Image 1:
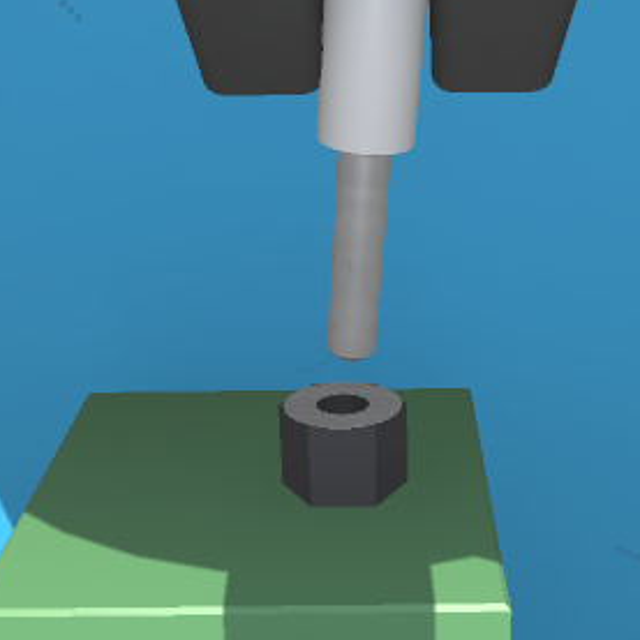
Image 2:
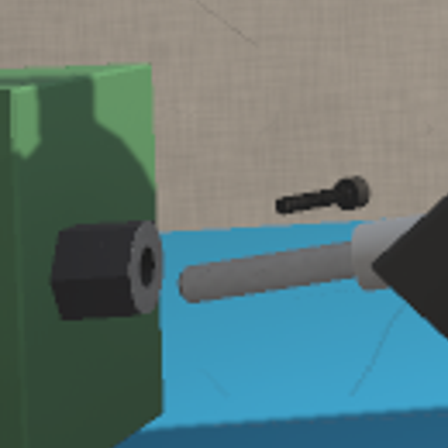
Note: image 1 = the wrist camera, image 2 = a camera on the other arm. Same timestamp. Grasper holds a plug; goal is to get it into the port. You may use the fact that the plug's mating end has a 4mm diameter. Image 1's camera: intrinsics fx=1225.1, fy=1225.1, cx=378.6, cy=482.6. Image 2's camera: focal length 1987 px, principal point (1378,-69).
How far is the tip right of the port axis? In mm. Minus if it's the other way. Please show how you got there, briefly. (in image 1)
Tip at (350,353), port at (342,404)
Gap along the axis ≈ 3.7 mm
Pushed straight in, it lands at (351,394)
Its miss has a component of 9.3 px right
Scale that way ≈ 11.94 px/mm
Offset = 9.3 / 11.94 = 0.8 mm
=> 0.8
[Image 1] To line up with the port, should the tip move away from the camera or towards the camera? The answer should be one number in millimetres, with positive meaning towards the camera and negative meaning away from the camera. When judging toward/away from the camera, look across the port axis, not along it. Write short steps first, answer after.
Image 1: tip at (350,353), port at (342,404)
Image 2: tip at (184,285), port at (146,267)
Let g be the gap along the axis, d the offset away from image 1's camera, and s the offset to the right in image 1
s ≈ 0.8 mm
In image 1 it looks 4.2 mm out along the axis: 0.92 g + 0.39 d = 4.2
In image 2 it looks 2.2 mm across the axis (down is positive): 0.99 d + 0.17 s = 2.2
Solving: g = 3.7 mm, d = 2.1 mm
=> 2.1
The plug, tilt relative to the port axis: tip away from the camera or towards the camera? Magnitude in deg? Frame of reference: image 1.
6° away
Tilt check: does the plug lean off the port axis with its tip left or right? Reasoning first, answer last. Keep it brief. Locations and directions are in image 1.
Tip at (350,353)
20 mm back along its center line: (367,112)
If it were straight, that would be at (345,105)
The difference has a component of 22.3 px right
At about 13.31 px/mm, that's 22.3 / 13.31 = 1.7 mm
Its rear end leans asin(1.7 / 20) = 5° that way, so its tip points left
=> Left
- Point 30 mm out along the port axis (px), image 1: (332,19)
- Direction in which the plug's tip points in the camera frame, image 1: [-0.08, 0.84, 0.54]
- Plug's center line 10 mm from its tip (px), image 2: (284,270)
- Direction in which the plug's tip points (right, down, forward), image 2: [-0.98, 0.14, -0.16]
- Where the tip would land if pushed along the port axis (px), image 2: (145,288)
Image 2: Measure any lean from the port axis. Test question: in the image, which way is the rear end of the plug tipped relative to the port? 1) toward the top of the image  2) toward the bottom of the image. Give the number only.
1
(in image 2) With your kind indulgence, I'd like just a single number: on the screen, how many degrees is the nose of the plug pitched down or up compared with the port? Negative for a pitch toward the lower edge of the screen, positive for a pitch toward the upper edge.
-6°
